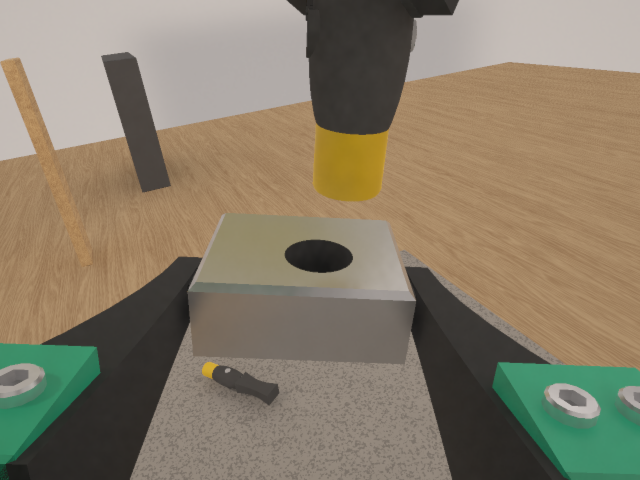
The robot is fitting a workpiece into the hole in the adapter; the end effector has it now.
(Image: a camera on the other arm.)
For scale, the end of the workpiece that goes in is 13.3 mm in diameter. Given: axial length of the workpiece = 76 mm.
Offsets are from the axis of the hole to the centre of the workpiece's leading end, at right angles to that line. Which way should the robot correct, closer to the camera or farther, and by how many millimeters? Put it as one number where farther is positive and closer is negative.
-3 mm
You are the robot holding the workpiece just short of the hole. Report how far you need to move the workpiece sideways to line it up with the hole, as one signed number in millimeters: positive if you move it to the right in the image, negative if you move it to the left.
-5 mm
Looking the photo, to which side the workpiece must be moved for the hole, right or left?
Left
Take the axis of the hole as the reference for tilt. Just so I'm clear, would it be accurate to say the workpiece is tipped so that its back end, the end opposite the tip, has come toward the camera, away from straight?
Yes
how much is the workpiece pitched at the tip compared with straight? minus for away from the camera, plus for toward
-2°
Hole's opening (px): (318, 255)
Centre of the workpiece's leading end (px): (346, 188)
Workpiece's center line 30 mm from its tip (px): (362, 18)
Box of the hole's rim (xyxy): [284, 239, 352, 272]
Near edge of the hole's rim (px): (316, 272)
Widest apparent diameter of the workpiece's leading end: 65 px
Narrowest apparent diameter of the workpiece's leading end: 25 px
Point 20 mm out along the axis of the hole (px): (324, 159)
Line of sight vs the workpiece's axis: 68°
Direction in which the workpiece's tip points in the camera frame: [-0.06, 0.87, 0.49]
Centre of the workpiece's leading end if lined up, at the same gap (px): (322, 192)
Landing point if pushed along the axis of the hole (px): (341, 249)
